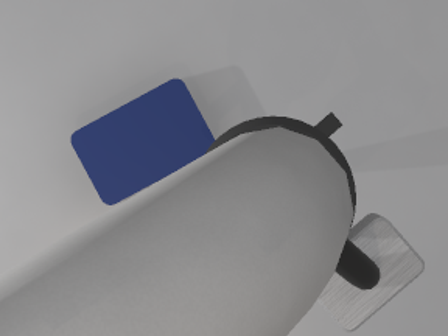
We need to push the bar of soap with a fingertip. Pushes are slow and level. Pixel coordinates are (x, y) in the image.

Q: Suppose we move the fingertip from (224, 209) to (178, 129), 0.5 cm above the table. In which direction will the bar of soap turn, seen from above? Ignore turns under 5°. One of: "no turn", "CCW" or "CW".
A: CCW
